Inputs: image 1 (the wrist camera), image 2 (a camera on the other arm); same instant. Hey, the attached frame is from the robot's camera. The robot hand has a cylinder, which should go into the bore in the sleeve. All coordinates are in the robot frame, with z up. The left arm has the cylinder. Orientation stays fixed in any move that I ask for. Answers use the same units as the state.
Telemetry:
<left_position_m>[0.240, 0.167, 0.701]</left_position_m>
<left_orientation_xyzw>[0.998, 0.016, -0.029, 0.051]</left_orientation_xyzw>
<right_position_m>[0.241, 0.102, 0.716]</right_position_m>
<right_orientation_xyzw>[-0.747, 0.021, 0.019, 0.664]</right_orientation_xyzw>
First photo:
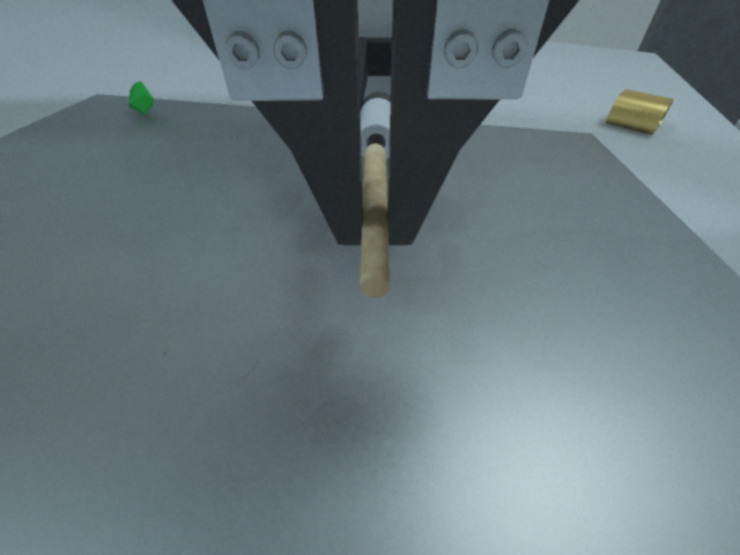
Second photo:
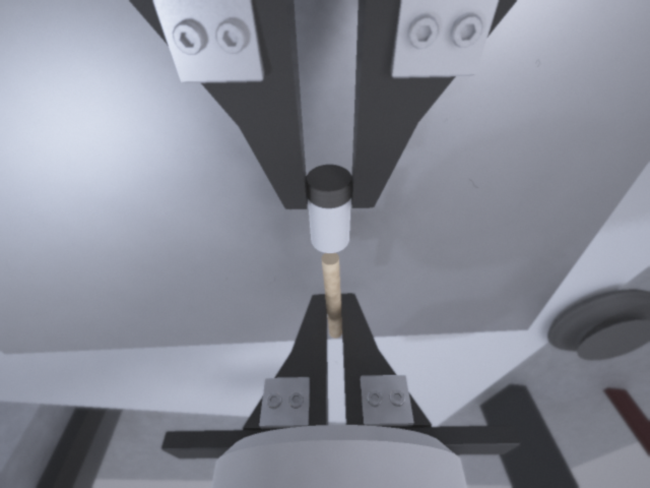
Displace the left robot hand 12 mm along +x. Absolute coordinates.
[0.252, 0.167, 0.701]
